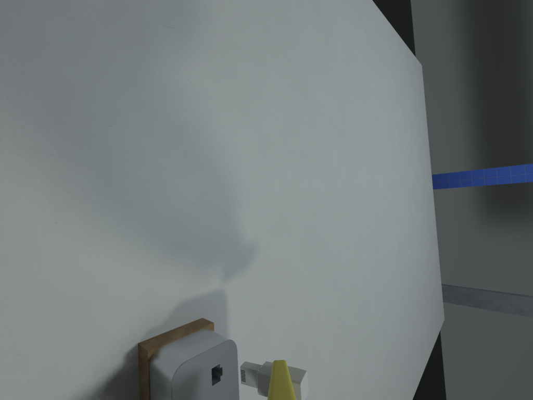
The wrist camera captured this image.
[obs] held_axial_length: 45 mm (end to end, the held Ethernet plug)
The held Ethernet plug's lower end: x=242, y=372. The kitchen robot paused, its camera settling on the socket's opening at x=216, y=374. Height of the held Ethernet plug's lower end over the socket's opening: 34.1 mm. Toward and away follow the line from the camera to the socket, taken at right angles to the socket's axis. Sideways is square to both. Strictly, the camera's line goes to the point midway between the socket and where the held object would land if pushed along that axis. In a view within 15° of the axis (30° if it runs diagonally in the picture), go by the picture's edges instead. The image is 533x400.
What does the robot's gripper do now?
Tilt the held Ethernet plug's rear end 12 deg down in the image and 12 deg closer to the camera, pivoting on its tip. Move the held Ethernet plug 10.2 mm down in the image and 11.9 mm farther from the camera. Then push it straight in.
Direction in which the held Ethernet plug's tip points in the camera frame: [-0.90, 0.07, 0.43]
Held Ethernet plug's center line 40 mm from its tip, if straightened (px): x=287, y=398
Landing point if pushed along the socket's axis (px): x=213, y=355
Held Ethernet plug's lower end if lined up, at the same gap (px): x=245, y=394
